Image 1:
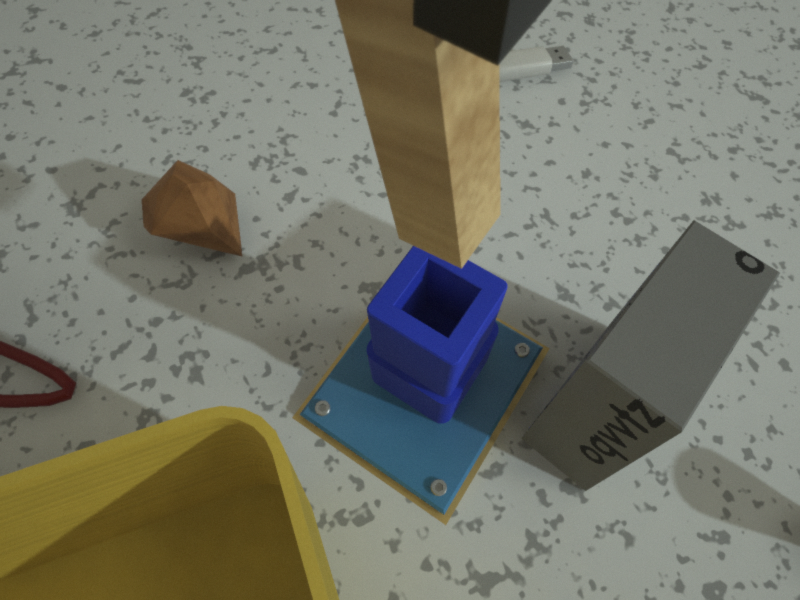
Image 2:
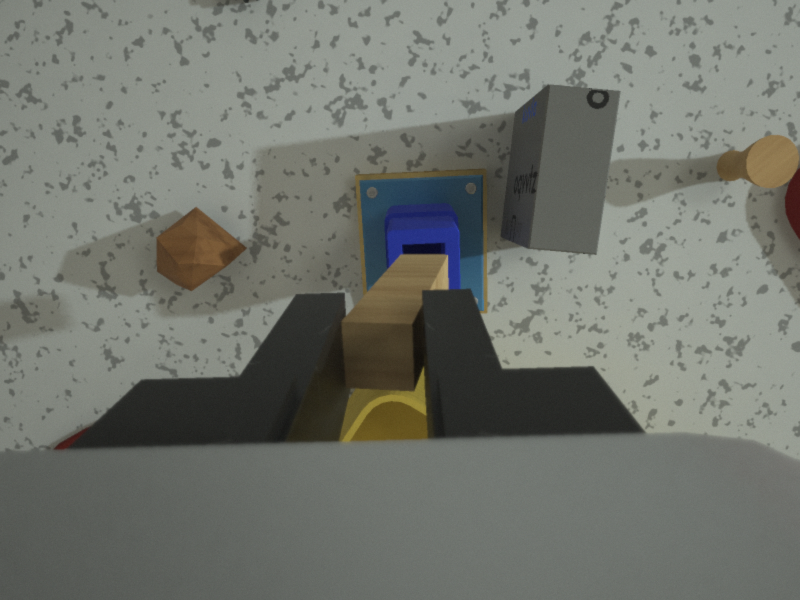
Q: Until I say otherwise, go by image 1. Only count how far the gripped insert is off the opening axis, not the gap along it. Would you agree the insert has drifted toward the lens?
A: No
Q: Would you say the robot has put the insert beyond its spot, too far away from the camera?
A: Yes
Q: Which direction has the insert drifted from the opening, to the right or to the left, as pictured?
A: It has drifted to the right.
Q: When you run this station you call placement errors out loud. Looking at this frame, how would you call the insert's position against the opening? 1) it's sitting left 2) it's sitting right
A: 2
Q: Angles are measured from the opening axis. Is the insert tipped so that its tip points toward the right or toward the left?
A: Its tip points toward the right.
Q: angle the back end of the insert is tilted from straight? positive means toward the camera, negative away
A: -5°
